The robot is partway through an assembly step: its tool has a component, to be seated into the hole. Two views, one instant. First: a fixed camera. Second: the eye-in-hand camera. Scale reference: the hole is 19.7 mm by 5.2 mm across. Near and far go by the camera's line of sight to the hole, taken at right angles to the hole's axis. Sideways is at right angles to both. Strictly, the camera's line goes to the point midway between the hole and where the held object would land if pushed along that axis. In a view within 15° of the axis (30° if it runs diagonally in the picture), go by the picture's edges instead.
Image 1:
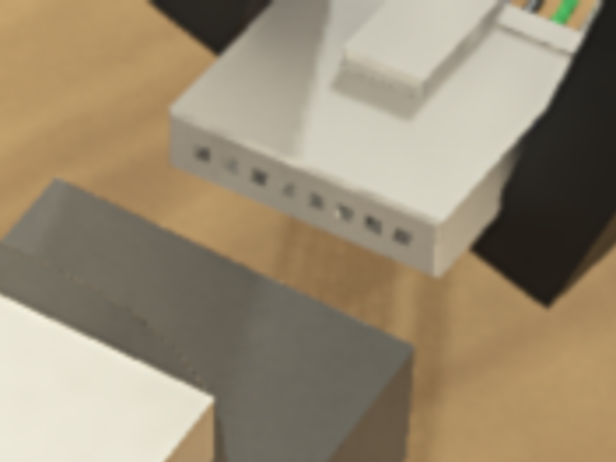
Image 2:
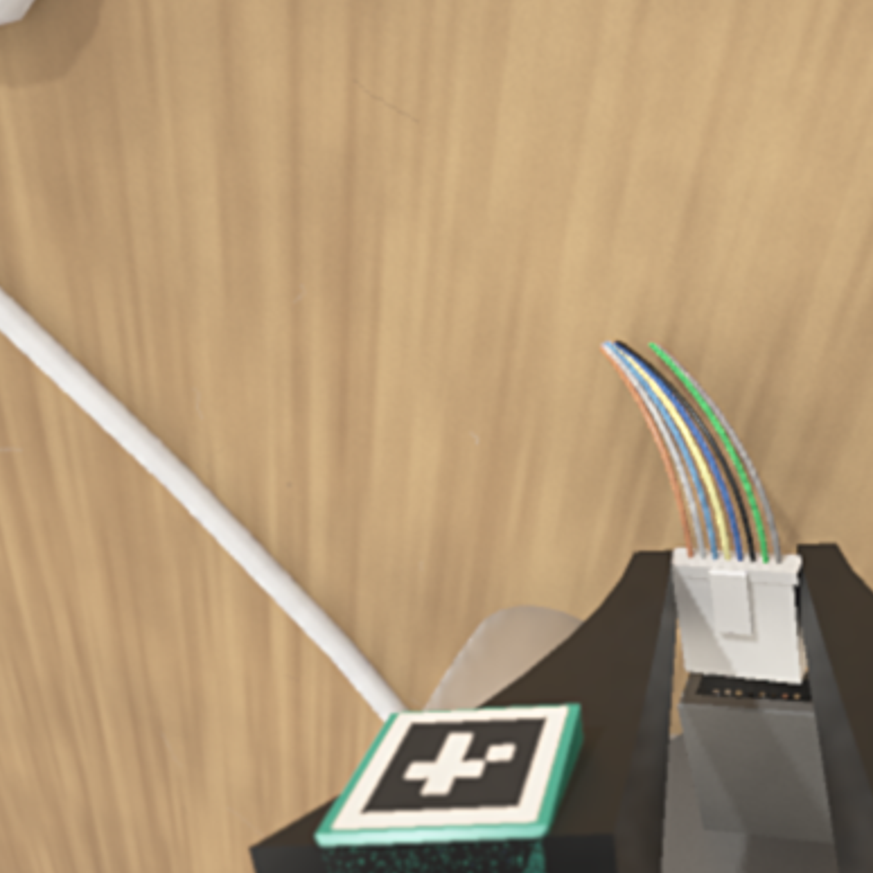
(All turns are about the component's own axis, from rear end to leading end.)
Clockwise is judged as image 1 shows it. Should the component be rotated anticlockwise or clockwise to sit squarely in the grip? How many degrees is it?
clockwise, 18 degrees
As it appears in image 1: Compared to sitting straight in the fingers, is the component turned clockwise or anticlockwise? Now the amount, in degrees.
anticlockwise, 18 degrees
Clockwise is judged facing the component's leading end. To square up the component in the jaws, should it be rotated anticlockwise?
no
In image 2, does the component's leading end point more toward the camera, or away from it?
away
